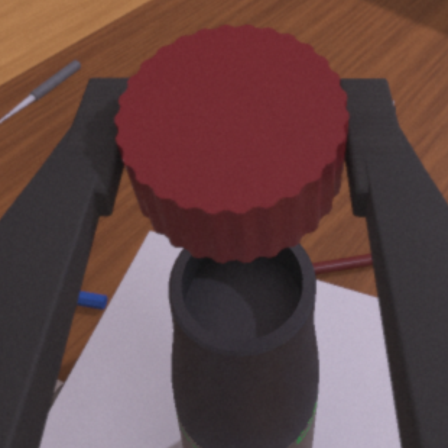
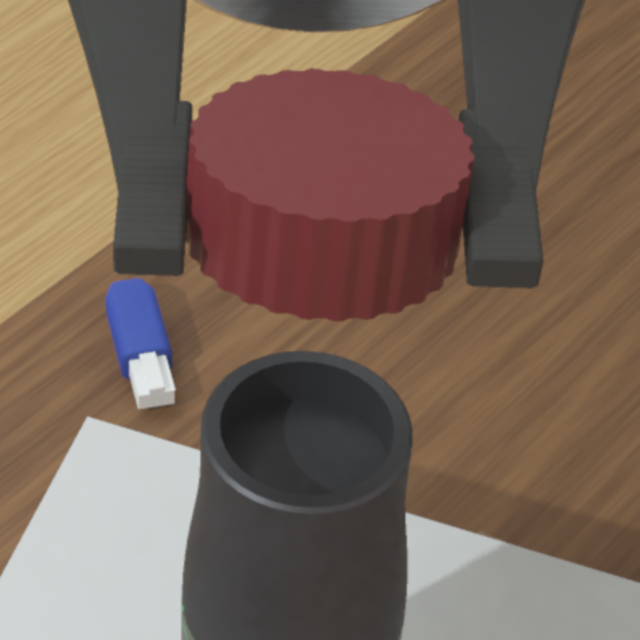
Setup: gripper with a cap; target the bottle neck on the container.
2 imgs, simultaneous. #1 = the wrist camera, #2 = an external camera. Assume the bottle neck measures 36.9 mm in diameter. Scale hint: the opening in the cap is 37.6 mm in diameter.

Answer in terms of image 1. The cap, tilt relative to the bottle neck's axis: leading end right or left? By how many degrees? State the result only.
3° right

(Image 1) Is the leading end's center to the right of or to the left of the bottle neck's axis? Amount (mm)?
0 mm

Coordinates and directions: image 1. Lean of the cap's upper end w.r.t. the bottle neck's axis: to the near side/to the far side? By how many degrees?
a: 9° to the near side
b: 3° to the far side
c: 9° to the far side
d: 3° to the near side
a

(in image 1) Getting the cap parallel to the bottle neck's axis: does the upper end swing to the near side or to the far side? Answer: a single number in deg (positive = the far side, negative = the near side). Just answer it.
+9

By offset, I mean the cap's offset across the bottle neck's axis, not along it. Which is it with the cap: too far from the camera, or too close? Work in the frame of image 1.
Too close to the camera, 1 mm.

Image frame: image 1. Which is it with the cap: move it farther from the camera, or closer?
Move it farther from the camera, 1 mm.
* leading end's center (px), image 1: (238, 161)
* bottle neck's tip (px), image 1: (242, 279)
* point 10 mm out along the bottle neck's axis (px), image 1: (241, 256)
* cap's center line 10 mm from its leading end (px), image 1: (234, 132)
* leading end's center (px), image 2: (320, 237)
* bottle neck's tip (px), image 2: (306, 426)
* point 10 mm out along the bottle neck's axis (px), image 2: (309, 388)
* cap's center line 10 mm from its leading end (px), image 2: (326, 184)
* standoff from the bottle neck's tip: 45 mm
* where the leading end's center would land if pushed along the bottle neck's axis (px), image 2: (305, 420)
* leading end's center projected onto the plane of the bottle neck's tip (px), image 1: (242, 284)

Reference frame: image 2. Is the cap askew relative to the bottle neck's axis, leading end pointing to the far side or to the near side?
near side

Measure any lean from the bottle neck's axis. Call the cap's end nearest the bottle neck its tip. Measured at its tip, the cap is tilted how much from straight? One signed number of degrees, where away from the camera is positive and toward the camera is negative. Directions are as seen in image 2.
-9°
